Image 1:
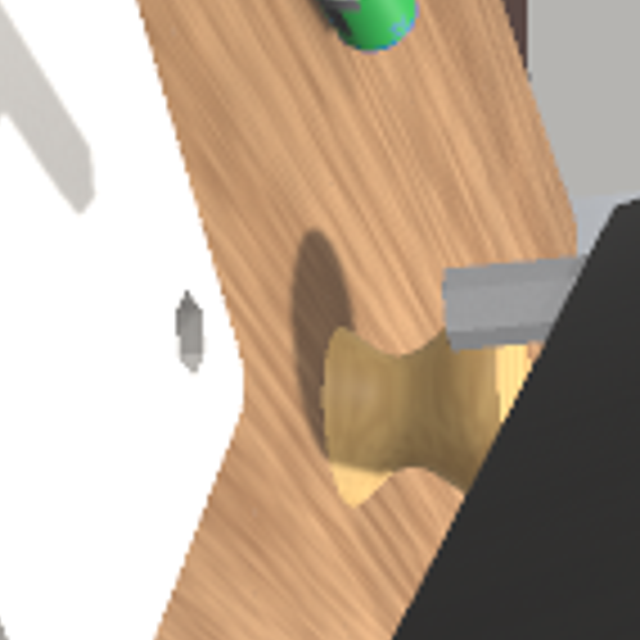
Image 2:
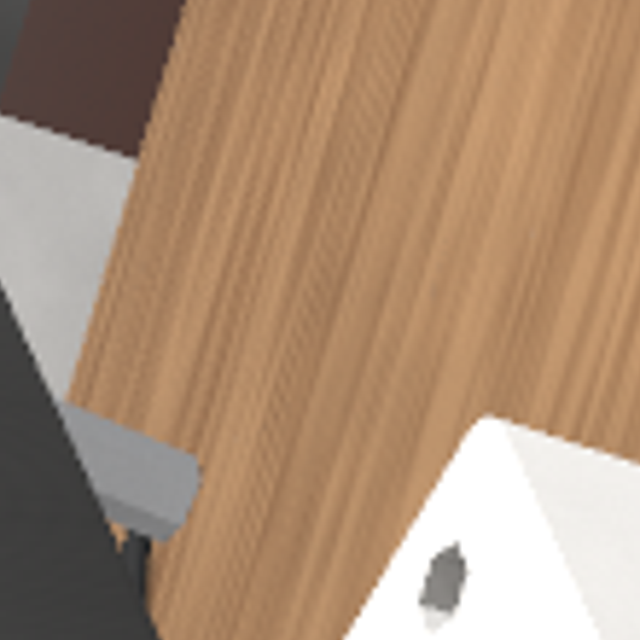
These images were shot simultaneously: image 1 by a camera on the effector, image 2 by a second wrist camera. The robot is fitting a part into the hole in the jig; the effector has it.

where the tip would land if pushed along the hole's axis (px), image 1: (192, 334)
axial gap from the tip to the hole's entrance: 24.2 mm
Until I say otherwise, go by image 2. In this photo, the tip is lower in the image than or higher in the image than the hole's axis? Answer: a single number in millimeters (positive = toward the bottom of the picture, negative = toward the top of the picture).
-0.6
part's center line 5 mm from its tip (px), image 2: (127, 478)
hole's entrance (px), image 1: (190, 333)
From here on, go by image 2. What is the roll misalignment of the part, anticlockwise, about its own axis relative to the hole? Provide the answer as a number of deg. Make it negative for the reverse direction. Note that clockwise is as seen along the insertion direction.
0
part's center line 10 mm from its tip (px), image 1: (554, 299)
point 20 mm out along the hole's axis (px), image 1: (401, 313)
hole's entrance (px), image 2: (442, 587)
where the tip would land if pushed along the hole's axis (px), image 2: (443, 580)
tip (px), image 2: (182, 501)
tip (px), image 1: (447, 310)
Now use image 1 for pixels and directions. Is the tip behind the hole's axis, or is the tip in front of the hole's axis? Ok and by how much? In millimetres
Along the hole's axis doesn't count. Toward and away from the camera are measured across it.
0.6 mm behind
